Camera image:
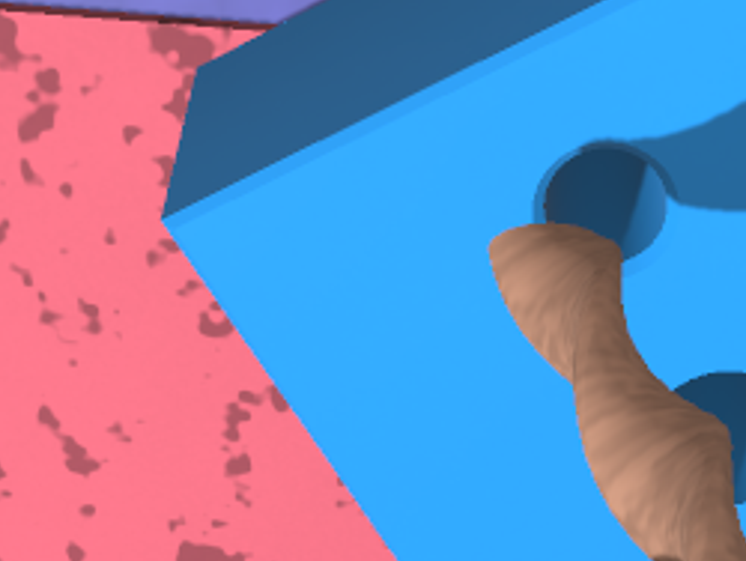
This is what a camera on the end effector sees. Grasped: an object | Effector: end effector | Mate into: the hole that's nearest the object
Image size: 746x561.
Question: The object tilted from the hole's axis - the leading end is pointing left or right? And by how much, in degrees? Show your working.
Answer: Leading end at (547, 248)
30 mm back along its center line: (659, 452)
If it were straight, that would be at (555, 452)
The difference has a component of 104.1 px right
At about 13.63 px/mm, that's 104.1 / 13.63 = 7.6 mm
Its back end leans asin(7.6 / 30) = 15° that way, so its leading end points left
Final answer: 15° left

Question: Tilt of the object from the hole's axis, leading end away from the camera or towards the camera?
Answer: towards

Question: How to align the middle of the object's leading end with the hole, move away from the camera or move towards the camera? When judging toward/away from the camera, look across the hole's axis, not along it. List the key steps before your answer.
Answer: Leading end at (547, 248), hole at (605, 212)
Gap along the axis ≈ 12.4 mm
Pushed straight in, it lands at (545, 179)
Its miss has a component of 37.1 px towards the camera
Scale that way ≈ 10.68 px/mm
Offset = 37.1 / 10.68 = 3.5 mm
Final answer: away
